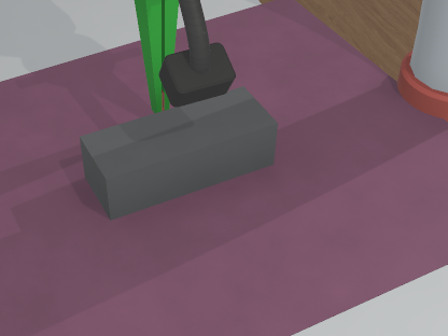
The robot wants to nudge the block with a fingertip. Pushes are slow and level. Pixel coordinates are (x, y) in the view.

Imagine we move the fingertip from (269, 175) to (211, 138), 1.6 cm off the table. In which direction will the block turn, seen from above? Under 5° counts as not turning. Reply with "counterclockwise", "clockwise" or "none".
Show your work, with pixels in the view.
In the view, it goes mostly left.
The center of mass is at (179, 150). Projected to the push's height, it's at (179, 155).
The push's line passes above the center of mass.
Pushing left, above the center of mass, turns it counterclockwise.
Answer: counterclockwise
